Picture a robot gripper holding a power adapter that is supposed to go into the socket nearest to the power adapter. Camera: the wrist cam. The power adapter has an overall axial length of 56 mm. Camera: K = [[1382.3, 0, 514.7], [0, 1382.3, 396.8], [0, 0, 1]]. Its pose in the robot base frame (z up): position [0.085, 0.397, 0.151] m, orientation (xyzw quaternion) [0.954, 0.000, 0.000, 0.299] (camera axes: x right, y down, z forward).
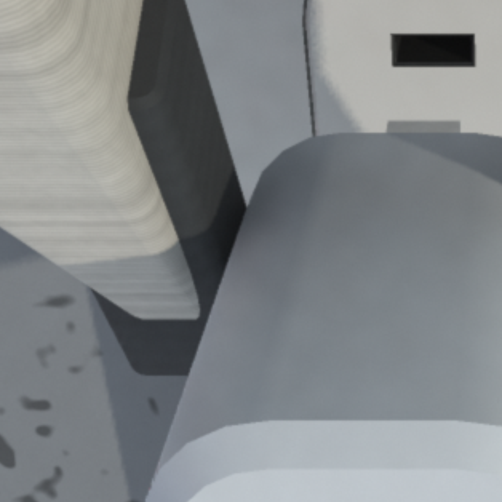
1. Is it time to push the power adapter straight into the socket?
Yes. It's lined up and straight, so slide it straight in.
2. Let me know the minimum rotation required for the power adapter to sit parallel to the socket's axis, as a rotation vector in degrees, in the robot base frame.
[0, 0, 0]
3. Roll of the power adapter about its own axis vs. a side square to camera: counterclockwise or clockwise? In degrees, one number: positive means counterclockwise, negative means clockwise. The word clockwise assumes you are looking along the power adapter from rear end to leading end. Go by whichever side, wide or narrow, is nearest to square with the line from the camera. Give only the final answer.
+8
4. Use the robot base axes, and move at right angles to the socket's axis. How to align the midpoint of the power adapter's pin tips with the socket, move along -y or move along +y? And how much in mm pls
0.0 mm
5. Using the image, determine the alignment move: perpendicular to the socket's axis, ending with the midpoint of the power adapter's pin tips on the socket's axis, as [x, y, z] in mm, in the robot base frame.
[-0.1, 0.0, 0.0]
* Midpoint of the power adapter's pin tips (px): (427, 192)
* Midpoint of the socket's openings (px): (435, 110)
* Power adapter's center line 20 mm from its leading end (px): (413, 306)
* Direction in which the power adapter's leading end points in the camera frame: [0.00, -0.57, 0.82]
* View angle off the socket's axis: 23 degrees
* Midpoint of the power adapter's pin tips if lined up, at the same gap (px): (425, 192)
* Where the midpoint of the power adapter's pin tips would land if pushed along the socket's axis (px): (436, 110)
